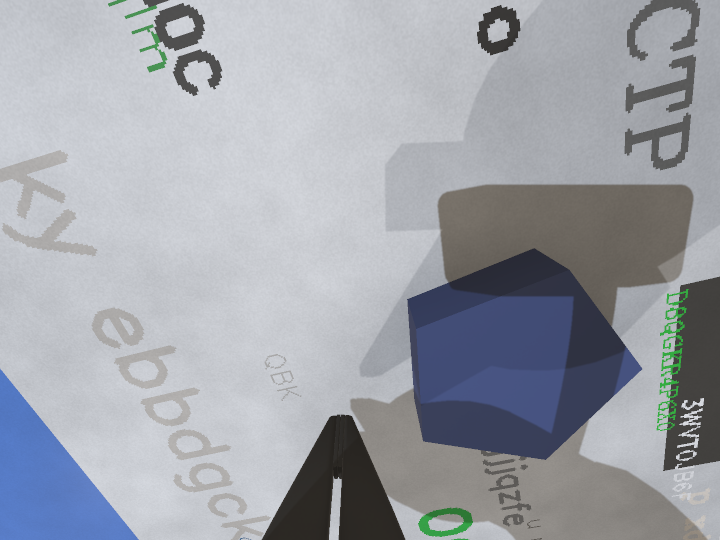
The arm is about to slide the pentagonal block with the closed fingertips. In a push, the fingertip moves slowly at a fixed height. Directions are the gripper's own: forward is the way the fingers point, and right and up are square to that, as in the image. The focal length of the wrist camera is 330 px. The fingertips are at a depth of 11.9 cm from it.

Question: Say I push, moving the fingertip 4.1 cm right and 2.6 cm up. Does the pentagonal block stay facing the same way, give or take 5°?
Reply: No

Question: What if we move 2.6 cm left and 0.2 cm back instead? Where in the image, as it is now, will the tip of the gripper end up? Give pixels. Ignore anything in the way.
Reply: (268, 425)
